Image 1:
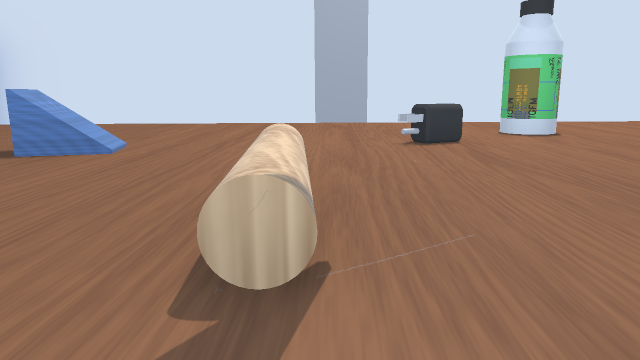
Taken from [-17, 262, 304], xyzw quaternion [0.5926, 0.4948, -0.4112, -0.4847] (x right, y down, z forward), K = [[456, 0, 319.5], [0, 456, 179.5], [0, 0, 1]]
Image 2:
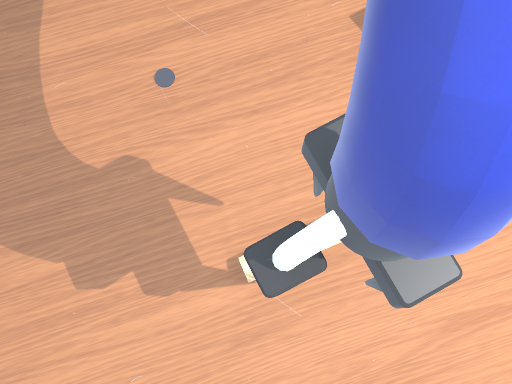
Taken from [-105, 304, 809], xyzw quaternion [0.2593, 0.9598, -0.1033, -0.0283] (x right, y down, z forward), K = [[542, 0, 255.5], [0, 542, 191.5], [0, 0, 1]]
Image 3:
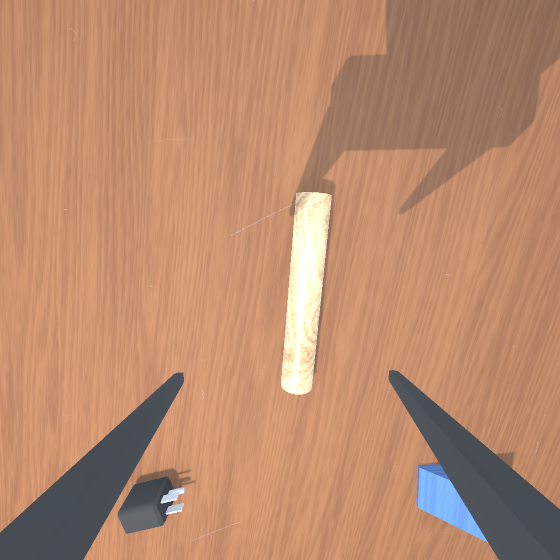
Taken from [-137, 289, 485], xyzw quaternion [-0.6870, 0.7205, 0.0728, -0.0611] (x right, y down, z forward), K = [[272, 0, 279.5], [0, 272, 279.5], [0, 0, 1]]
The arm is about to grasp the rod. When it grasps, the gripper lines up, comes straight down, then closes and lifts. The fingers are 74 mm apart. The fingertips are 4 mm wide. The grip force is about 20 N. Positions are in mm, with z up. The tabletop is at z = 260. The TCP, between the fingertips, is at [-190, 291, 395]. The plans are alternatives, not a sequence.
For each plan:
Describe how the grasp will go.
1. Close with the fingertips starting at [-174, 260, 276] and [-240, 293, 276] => A finger hits the rod on the way in.
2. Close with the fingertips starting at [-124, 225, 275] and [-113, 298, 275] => It's held firmly, and lifts cleanly.
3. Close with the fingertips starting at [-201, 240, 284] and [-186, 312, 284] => It slips out of the fingers as they lift.
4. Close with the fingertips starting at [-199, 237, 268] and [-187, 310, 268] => It's held firmly, and lifts cleanly.
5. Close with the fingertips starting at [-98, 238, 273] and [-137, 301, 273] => It slips out as the fingers close.
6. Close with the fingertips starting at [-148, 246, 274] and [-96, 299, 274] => It slips out as the fingers close.
